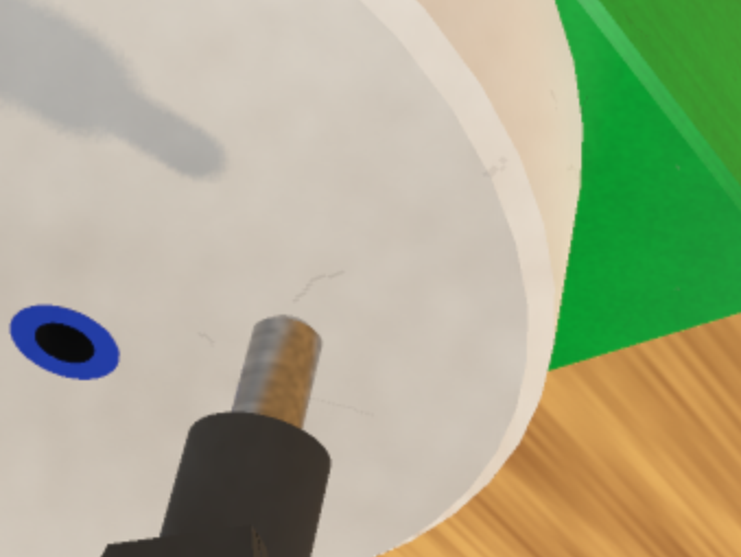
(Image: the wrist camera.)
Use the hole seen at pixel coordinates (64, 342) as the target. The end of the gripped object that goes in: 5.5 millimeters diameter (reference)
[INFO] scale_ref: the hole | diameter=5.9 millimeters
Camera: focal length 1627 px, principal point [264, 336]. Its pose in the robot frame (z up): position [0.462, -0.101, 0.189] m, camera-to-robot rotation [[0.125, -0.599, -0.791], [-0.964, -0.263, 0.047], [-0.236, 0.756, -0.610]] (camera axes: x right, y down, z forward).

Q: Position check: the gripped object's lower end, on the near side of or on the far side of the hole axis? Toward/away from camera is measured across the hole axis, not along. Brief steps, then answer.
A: Leading end at [289, 329], hole at [64, 342]
Gap along the axis ≈ 10.2 mm
Pushed straight in, it lands at [318, 234]
Its miss has a component of 187.3 px to the near side
Scale that way ≈ 7.11 px/mm
Offset = 187.3 / 7.11 = 26.3 mm
=> Near side
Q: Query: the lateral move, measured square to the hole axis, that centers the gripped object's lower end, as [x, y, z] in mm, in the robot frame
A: [-23.9, 20.7, 0.0]
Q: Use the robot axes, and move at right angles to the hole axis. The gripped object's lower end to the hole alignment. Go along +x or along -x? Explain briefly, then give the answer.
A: Move right ≈ -17.4 mm, along [-0.13, -0.99, 0.00]
Move to the far side ≈ 26.4 mm, along [-0.99, 0.13, 0.00]
x: -17.4 × -0.13 + 26.4 × -0.99 = -23.9 mm
=> -x
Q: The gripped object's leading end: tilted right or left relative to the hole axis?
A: Left
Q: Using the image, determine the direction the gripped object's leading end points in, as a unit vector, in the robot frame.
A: [0.09, 0.04, -1.00]
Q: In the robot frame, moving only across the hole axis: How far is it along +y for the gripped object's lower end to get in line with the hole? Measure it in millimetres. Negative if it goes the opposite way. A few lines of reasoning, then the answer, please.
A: Move right ≈ -17.4 mm, along [-0.13, -0.99, 0.00]
Move to the far side ≈ 26.4 mm, along [-0.99, 0.13, 0.00]
y: -17.4 × -0.99 + 26.4 × 0.13 = 20.7 mm
=> 20.7
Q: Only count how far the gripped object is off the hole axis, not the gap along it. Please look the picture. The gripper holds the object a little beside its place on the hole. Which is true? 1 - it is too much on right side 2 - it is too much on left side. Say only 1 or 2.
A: 1
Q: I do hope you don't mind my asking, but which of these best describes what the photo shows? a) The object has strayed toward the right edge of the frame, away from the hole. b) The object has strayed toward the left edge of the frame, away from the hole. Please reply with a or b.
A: a
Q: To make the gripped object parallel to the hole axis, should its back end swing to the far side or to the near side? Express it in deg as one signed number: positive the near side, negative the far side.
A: 5
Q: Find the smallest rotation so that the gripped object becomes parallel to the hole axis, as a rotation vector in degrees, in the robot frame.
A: [-2, 5, 0]
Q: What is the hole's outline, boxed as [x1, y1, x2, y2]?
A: [34, 322, 94, 363]
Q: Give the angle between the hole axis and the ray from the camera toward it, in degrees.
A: 55°
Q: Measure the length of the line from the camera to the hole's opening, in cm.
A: 15.2 cm
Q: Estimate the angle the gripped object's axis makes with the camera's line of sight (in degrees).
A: 57°
